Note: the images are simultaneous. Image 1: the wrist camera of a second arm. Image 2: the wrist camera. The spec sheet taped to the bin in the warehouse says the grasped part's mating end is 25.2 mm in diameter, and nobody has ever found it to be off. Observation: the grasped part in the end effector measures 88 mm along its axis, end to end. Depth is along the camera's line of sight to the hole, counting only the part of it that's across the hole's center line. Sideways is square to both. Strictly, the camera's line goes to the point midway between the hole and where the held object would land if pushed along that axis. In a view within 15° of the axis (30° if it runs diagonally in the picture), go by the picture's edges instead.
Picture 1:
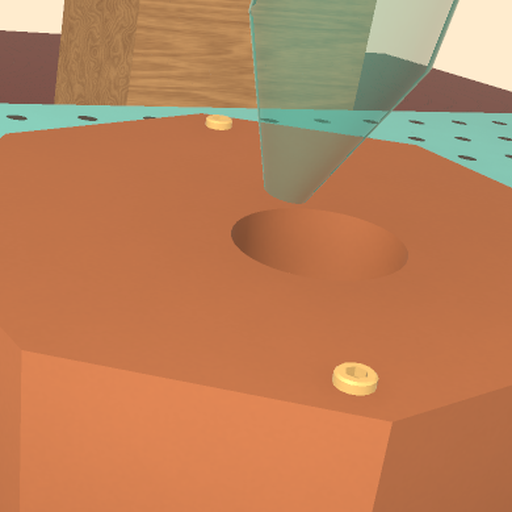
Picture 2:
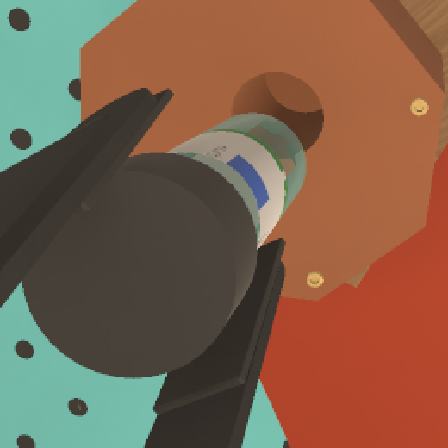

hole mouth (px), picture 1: [319, 241]
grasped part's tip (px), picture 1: [285, 193]
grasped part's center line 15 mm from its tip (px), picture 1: [320, 93]
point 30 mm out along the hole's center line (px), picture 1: [354, 32]
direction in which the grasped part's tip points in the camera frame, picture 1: [-0.26, 0.83, 0.50]
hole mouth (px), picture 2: [277, 116]
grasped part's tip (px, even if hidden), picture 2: [275, 145]
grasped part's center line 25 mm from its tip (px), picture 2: [251, 167]
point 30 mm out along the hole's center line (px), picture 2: [249, 159]
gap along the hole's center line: 7.0 mm
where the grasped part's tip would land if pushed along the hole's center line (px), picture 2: [281, 135]
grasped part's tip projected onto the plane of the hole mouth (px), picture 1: [278, 239]
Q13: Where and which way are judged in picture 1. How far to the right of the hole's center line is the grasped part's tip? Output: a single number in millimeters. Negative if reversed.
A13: -5.9
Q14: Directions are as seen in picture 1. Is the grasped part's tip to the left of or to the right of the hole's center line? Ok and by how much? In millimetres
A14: left, 5.9 mm
